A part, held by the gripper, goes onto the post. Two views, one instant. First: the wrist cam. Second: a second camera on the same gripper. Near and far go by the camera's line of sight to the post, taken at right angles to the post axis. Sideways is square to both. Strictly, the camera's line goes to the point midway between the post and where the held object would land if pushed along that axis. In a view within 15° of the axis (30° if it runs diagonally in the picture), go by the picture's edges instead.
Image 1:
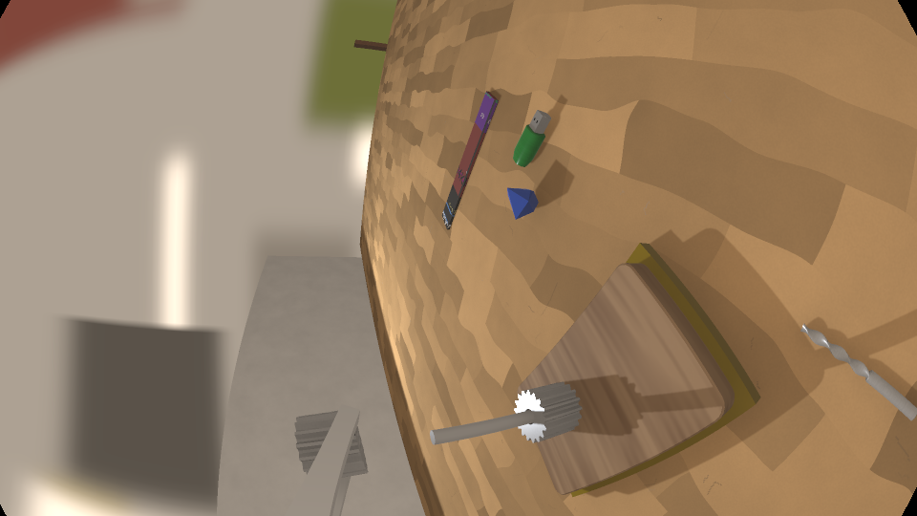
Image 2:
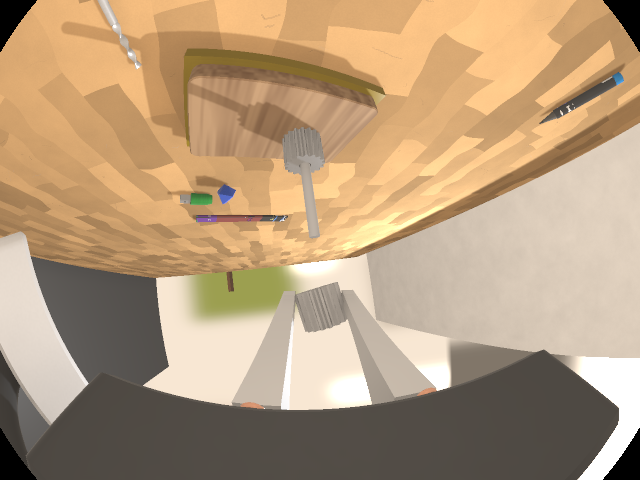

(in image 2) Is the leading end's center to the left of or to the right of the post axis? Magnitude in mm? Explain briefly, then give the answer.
Leading end at (315, 288), post at (314, 237)
Gap along the axis ≈ 27.7 mm
Pushed straight on, it lands at (308, 237)
Its miss has a component of 6.1 px to the left
Scale that way ≈ 1.84 px/mm
Offset = 6.1 / 1.84 = 3.3 mm
Answer: left, 3.3 mm

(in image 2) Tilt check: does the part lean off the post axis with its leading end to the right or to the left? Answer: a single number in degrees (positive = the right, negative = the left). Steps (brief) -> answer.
Leading end at (315, 288)
20 mm back along its center line: (326, 323)
If it were straight, that would be at (320, 325)
The difference has a component of 6.1 px to the right
At about 1.88 px/mm, that's 6.1 / 1.88 = 3.2 mm
Its tail end leans asin(3.2 / 20) = 9° that way, so its leading end points to the left
Answer: -9
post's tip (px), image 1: (432, 437)
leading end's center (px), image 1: (359, 440)
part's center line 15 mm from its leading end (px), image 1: (319, 447)
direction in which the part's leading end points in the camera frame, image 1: [0.94, -0.14, 0.32]
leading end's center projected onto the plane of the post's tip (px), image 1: (433, 431)

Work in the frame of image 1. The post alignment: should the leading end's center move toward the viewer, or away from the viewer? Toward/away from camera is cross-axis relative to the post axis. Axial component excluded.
away

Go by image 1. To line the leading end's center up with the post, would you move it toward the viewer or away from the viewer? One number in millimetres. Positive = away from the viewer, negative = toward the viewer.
2.5
